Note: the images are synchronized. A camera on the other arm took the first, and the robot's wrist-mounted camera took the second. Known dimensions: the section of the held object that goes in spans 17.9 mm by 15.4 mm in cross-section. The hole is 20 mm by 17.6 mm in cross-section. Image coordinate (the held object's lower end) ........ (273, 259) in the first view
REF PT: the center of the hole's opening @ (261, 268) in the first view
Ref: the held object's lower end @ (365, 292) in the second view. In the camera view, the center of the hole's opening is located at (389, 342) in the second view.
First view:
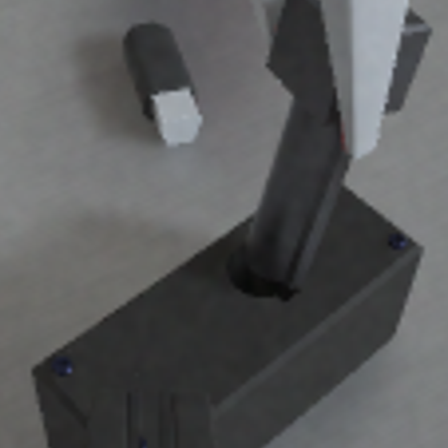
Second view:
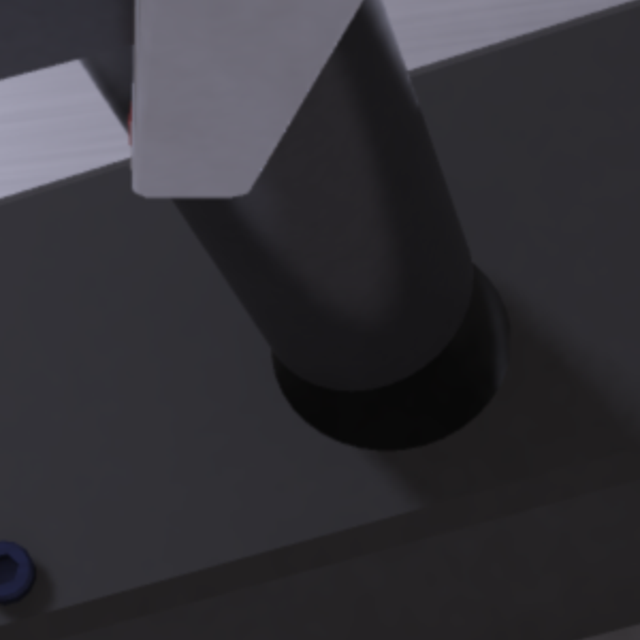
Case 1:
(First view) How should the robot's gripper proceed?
Tilt the held object's upper end 9° left and 10° toward the camera, pivoting on its tip. Twist it 13° counterclockwise, as seen from its upper end. Shift the held object 0.003 m left. Then push it straight in.
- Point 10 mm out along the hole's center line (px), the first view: (264, 244)
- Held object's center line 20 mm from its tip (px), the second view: (300, 162)
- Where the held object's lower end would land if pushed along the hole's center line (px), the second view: (363, 323)
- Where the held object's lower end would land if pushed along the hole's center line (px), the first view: (271, 271)
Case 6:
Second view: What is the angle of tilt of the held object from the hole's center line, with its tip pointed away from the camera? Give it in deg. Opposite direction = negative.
4
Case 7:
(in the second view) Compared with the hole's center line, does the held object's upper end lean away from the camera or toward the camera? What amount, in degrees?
Toward, 4°
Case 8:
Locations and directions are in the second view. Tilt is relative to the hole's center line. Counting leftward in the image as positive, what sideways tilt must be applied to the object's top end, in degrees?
-13°
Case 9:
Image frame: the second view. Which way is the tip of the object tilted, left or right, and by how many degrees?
Right, 13 degrees
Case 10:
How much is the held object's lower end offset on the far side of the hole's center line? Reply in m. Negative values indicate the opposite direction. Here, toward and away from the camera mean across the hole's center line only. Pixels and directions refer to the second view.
0.002
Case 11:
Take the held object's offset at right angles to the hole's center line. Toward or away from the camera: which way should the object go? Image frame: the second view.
Toward the camera
